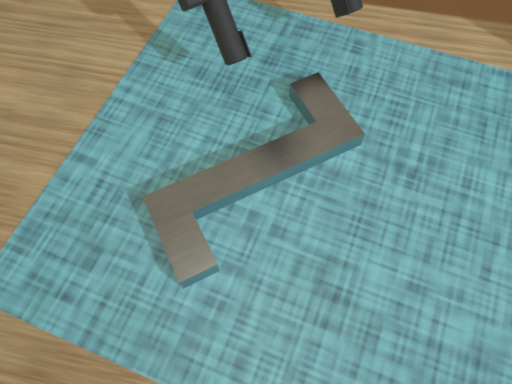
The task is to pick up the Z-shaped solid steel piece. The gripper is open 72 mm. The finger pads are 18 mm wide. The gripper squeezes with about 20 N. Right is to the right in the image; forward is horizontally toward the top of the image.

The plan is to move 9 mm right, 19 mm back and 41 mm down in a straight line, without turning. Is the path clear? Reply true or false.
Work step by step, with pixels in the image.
Path of the gripper's tip: (296, 36) to (306, 101)
Height above the table: 39 mm to -2 mm
After 37 mm, a finger hits the table at (341, 69).
Answer: false
